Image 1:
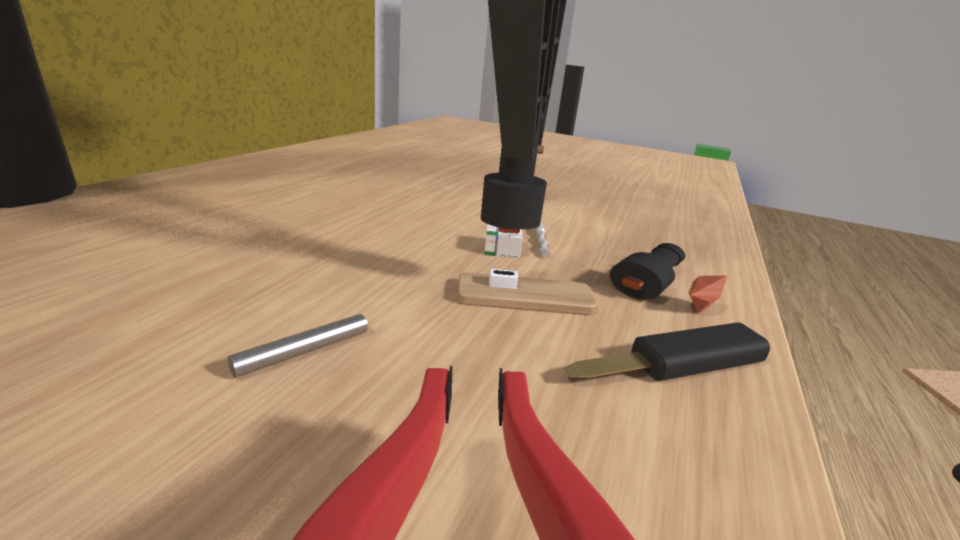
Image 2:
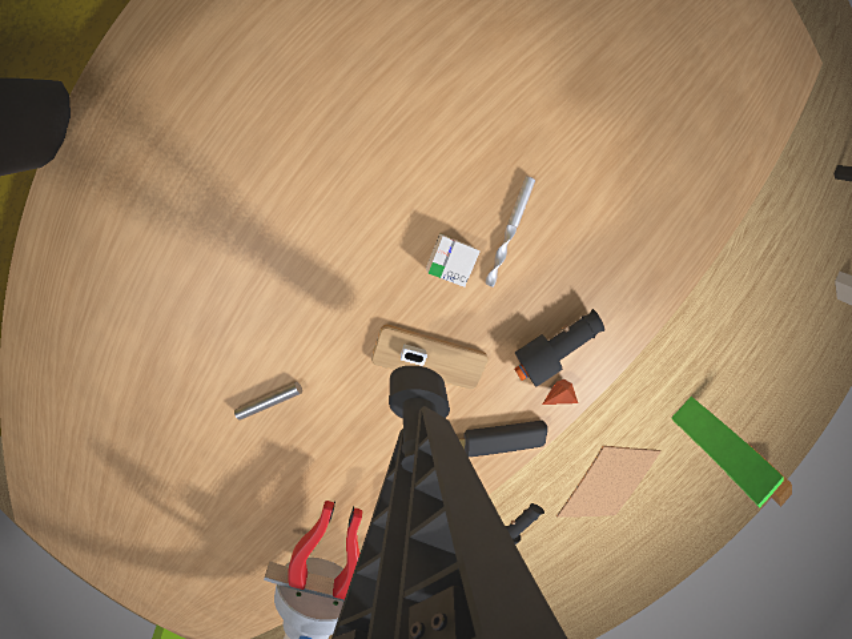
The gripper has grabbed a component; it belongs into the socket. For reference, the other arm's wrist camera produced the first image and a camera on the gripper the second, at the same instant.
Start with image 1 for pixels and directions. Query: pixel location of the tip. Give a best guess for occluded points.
(509, 231)
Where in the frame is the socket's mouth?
(503, 272)
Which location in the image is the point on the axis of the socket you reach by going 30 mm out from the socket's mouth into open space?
(510, 222)
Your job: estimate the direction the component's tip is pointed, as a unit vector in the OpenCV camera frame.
[-0.09, 0.87, 0.49]
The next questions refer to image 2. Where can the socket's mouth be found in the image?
(414, 357)
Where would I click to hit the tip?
(417, 376)
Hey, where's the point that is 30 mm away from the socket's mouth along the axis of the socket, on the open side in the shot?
(417, 380)
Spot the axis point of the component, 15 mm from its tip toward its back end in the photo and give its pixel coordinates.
(418, 391)
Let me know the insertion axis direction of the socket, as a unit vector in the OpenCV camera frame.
[-0.10, -0.34, 0.93]
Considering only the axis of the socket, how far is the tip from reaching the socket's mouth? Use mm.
25.0 mm
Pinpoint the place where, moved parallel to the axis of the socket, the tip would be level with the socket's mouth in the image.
(414, 357)
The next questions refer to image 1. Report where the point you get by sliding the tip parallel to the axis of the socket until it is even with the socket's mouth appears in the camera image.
(503, 272)
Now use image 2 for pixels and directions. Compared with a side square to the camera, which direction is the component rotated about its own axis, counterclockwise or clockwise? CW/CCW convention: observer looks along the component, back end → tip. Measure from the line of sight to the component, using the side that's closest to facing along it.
clockwise
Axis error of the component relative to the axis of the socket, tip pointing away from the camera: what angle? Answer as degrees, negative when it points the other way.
-4
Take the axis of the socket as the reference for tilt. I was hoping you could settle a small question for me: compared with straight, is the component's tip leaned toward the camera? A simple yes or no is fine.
Yes
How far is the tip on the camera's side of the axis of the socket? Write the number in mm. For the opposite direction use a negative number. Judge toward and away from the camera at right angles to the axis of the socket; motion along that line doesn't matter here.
-0.1
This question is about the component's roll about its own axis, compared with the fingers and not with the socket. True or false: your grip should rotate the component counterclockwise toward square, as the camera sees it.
False
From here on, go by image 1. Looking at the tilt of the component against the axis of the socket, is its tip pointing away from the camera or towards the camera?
away
